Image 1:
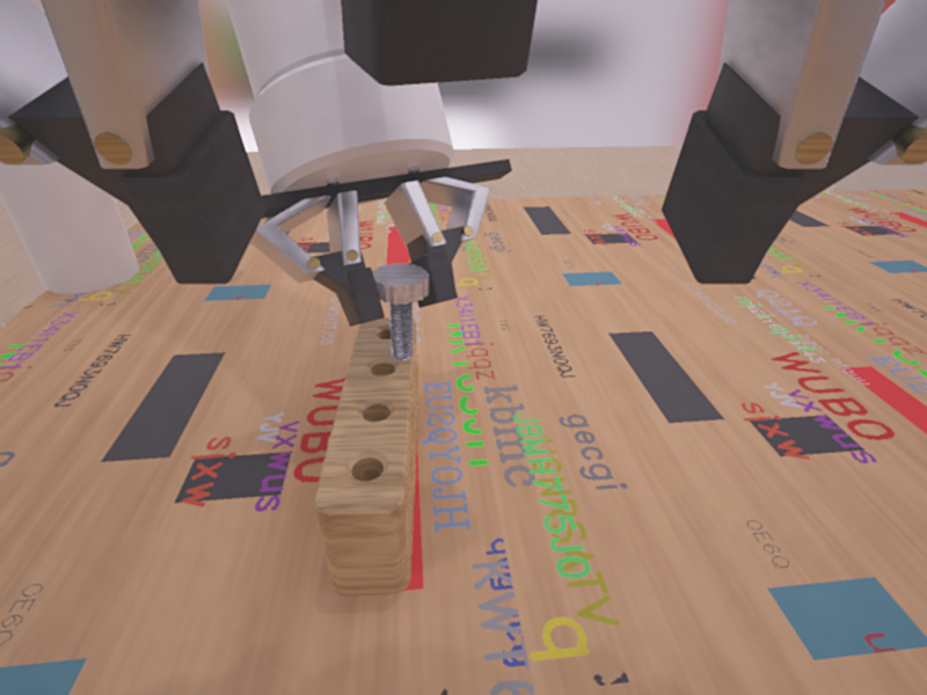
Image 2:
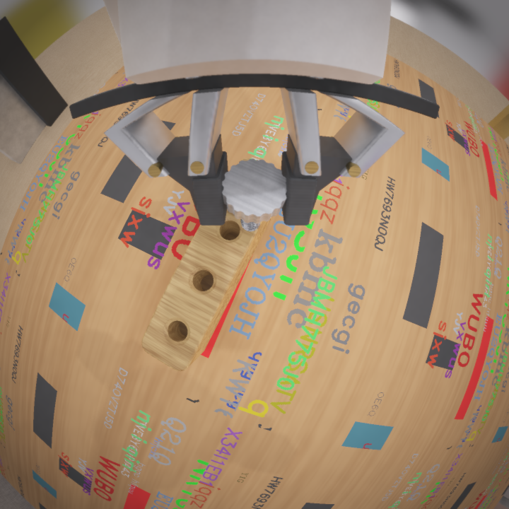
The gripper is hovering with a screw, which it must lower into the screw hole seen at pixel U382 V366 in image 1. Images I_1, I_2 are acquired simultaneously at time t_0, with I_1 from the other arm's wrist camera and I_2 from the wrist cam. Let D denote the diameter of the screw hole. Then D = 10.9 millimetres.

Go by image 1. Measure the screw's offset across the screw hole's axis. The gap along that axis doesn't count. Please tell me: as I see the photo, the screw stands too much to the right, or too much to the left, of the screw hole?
Too much to the right
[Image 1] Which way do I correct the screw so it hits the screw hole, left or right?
left
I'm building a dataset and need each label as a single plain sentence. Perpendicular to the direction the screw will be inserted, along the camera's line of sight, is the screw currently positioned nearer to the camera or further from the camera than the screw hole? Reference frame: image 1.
It is positioned further from the camera.
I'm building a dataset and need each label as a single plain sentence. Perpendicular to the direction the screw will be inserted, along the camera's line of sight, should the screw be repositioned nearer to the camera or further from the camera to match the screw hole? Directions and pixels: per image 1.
It should be repositioned nearer to the camera.
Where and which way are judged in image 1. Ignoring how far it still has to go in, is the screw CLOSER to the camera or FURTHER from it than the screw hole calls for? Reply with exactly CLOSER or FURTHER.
FURTHER
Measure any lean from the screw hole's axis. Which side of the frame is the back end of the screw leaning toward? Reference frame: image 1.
Right
